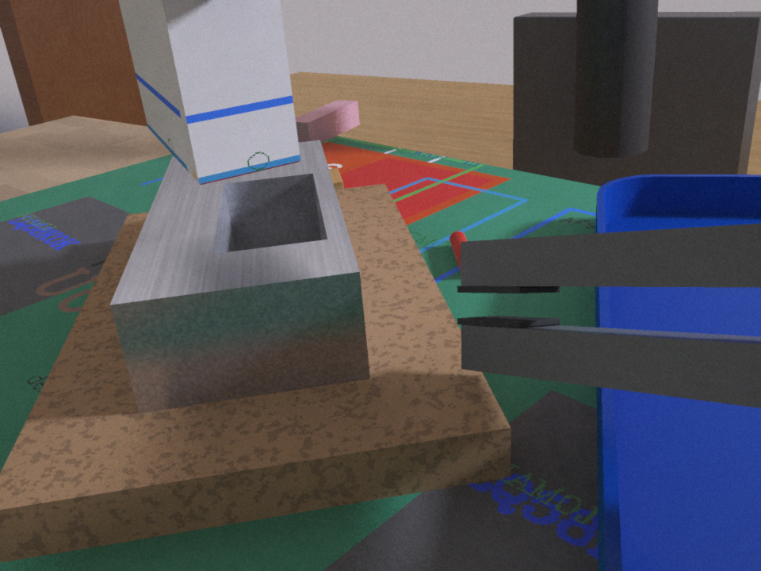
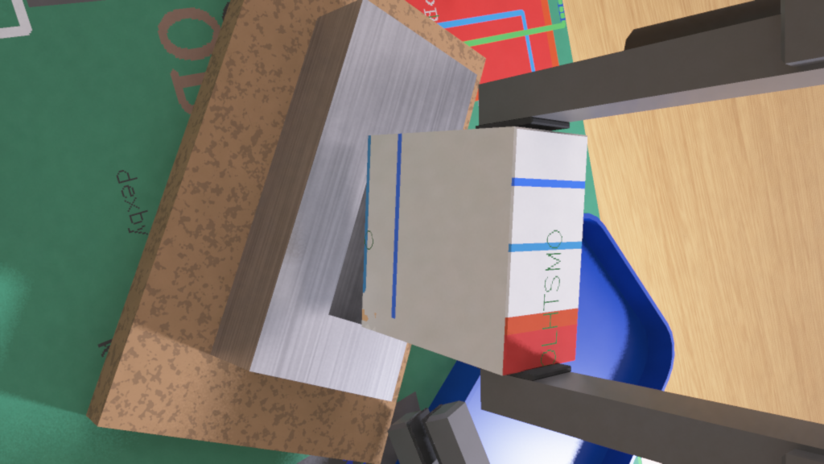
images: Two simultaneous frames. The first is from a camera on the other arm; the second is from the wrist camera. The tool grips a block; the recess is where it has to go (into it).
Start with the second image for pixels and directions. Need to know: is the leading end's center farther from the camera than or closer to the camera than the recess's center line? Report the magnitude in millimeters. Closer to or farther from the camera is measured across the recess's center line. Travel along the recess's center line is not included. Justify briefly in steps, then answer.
The second image: leading end at [399, 231], recess at [387, 240]
The first image: leading end at [218, 144], recess at [269, 208]
Let g be the gap along the axis, d the offset away from the second image's camera, and s the offset downward in the second image
s ≈ -2.9 mm
In the second image it looks 3.5 mm out along the axis: 0.6 g + 0.8 d + 0.01 s = 3.5
In the first image it looks 18.9 mm out along the axis: 0.95 g + 0.08 d - 0.31 s = 18.9
Solving: g = 19.8 mm, d = -10.5 mm
Answer: Closer, 10.5 mm

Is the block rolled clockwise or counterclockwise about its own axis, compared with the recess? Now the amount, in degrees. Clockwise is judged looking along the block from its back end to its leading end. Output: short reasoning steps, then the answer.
Across its leading end, its midline runs from [395, 320] to [402, 140]
Matched to the recess, that would run from [371, 318] to [425, 147]
So it's rolled about 19° counterclockwise
Answer: Counterclockwise, 19°

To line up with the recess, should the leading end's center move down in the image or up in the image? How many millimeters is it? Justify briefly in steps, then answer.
Leading end at [399, 231], recess at [387, 240]
Gap along the axis ≈ 19.9 mm
Pushed straight in, it lands at [361, 230]
Its miss has a component of 8.9 px up in the image
Scale that way ≈ 3.02 px/mm
Offset = 8.9 / 3.02 = 2.9 mm
Answer: Down, 2.9 mm

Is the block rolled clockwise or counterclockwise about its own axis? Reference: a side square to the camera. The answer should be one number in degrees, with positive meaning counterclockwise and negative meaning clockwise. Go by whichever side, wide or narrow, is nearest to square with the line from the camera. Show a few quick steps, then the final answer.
Across its leading end, its midline runs from [395, 320] to [402, 140]
Square to the camera, that would run from [387, 321] to [411, 141]
So it's rolled about 7° counterclockwise
Answer: 7

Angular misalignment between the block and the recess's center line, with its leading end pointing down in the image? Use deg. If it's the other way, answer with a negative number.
-3

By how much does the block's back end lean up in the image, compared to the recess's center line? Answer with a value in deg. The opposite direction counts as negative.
-3
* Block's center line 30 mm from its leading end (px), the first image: [196, 29]
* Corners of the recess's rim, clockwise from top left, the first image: [223, 183], [312, 173], [327, 239], [212, 254]
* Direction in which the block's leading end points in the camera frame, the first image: [0.06, 0.87, 0.49]
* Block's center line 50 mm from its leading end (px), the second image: [522, 247]
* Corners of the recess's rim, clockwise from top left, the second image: [377, 142], [439, 174], [396, 334], [328, 314]
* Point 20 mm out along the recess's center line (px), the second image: [425, 242]
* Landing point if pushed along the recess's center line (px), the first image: [230, 213]
